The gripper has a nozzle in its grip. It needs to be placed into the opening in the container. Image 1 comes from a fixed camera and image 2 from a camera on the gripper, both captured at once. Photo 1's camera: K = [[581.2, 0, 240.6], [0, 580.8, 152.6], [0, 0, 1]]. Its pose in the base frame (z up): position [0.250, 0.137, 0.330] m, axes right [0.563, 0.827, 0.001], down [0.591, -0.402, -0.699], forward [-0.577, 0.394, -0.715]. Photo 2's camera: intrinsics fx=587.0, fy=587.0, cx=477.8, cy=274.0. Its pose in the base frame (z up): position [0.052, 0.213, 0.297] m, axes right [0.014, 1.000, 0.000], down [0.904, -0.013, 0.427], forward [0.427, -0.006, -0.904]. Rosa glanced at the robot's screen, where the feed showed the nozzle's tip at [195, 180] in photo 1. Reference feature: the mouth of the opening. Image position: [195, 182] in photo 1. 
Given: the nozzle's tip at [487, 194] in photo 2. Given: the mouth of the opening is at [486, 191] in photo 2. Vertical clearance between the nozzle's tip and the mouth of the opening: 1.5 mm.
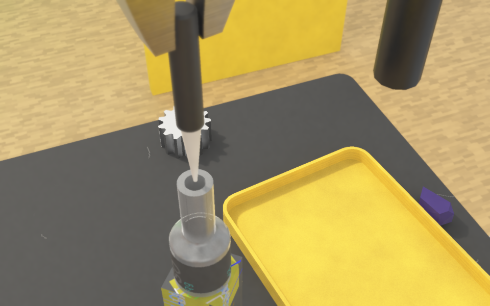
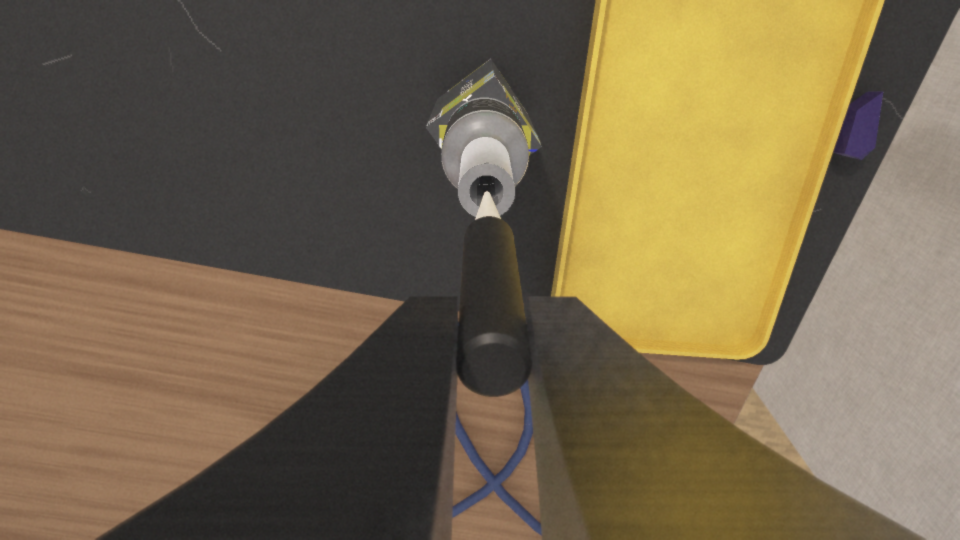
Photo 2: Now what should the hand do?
It's lined up and straight, so slide it straight in.
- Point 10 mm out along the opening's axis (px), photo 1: [193, 166]
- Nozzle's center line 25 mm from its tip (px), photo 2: [488, 226]
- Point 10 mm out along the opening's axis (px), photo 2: [487, 203]
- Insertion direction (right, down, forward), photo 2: [0.00, -0.43, 0.90]
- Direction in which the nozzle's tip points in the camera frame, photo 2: [0.00, -0.42, 0.91]
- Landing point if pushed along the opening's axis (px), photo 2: [487, 192]
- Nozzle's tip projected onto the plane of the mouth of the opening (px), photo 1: [195, 182]
